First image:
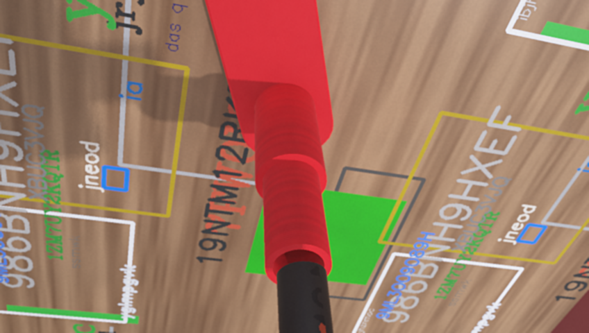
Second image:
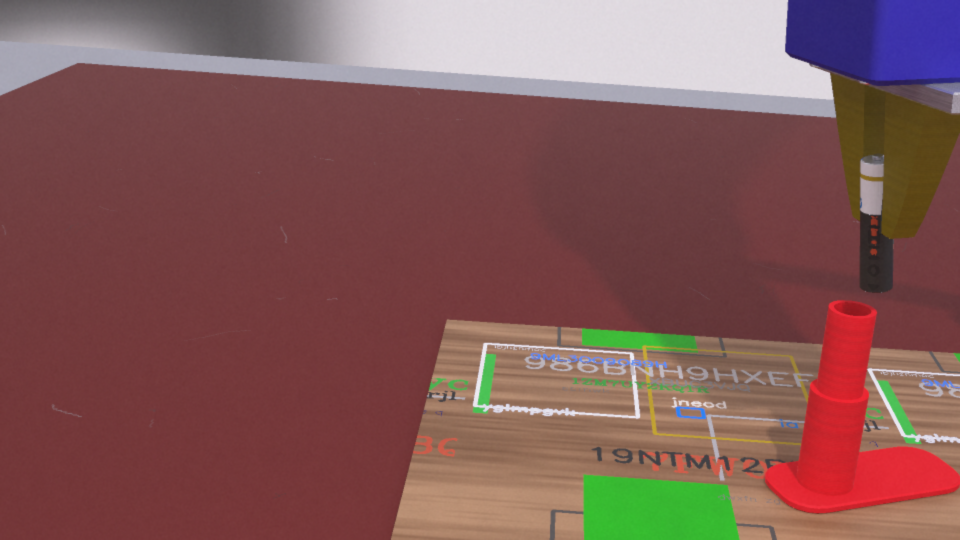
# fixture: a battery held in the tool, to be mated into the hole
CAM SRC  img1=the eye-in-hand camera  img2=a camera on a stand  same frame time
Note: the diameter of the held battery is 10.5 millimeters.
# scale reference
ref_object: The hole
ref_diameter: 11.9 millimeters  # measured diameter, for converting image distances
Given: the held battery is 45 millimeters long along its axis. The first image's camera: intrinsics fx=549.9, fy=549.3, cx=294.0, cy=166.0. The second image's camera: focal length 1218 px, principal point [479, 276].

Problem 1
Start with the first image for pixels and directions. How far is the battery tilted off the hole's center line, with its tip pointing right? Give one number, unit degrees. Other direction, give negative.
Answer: +1
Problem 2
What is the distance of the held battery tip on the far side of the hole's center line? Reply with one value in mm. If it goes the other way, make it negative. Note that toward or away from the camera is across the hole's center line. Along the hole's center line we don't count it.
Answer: -6.9
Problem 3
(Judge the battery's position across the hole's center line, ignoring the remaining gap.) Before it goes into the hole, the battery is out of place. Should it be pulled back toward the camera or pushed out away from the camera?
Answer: Pushed out
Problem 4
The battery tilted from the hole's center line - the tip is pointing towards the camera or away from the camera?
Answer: towards
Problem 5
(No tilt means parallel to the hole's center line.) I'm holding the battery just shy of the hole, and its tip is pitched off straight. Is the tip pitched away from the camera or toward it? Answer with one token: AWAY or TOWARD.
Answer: TOWARD
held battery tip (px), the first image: [301, 273]
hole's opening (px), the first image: [298, 267]
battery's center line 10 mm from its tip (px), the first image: [304, 317]
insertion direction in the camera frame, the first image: [-0.06, -0.63, 0.77]
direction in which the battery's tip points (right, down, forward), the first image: [-0.06, -0.74, 0.67]
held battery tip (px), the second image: [876, 287]
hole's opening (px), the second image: [852, 309]
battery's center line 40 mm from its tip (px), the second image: [877, 171]
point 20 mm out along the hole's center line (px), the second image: [861, 252]
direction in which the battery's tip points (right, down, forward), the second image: [0.11, 0.92, 0.38]
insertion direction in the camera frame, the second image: [-0.04, 0.93, 0.36]
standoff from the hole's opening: 7.6 mm
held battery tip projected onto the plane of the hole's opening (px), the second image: [872, 308]
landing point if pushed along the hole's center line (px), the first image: [299, 246]
